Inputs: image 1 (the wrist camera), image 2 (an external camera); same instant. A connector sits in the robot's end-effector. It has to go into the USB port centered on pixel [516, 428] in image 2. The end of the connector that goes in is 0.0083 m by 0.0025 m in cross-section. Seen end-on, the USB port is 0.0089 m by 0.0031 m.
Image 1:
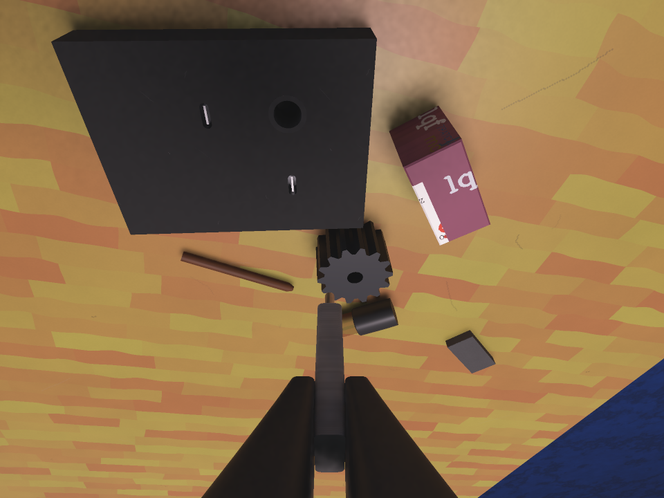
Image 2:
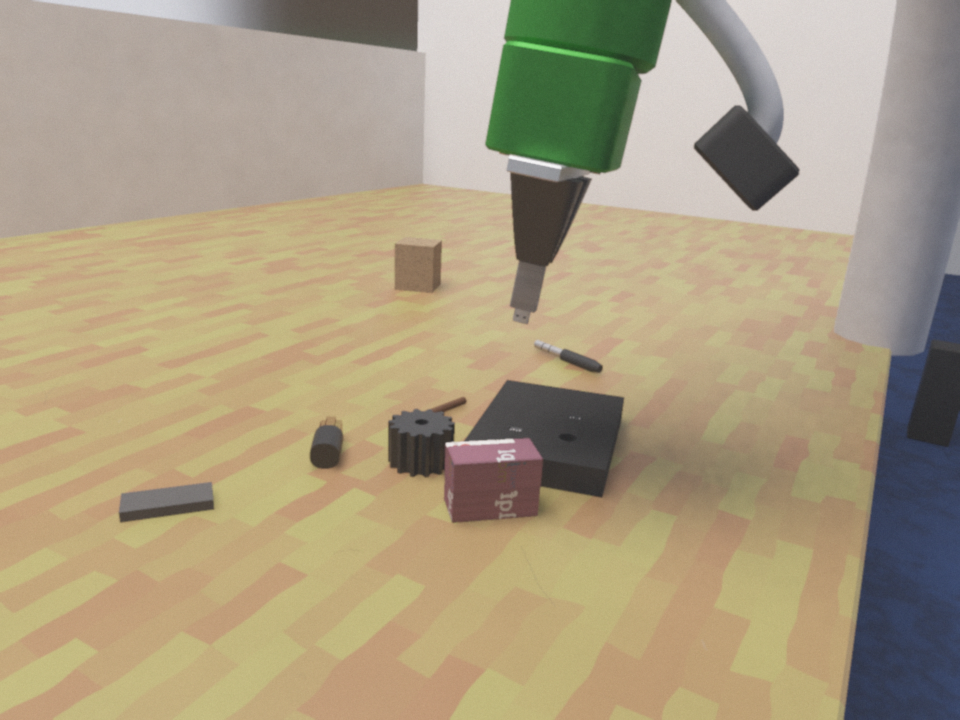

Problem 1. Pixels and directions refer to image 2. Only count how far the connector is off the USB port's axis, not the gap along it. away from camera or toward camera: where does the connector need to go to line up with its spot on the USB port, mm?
away from camera, 11.3 mm
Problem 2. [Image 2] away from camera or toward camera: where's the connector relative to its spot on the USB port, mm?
toward camera, 11.3 mm
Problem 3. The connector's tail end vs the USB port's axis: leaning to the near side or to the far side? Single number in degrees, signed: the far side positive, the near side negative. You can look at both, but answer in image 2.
1.5
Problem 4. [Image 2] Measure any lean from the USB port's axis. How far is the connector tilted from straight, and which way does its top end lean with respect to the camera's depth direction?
1.5 degrees, top end away from the camera
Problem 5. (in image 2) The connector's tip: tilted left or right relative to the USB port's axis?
left
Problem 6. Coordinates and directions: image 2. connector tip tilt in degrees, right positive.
-7.7
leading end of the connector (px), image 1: [329, 303]
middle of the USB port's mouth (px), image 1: [292, 185]
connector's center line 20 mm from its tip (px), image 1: [329, 360]
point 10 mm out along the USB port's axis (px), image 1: [291, 199]
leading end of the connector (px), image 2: [520, 322]
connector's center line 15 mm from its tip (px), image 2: [526, 293]
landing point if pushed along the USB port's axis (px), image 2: [511, 437]
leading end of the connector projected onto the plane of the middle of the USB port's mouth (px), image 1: [321, 183]
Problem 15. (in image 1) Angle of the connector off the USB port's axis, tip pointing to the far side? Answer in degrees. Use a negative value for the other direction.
7.2
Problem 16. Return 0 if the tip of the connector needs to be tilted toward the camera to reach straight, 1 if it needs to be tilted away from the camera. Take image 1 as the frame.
0
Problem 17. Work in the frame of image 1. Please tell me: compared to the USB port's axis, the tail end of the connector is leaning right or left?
left
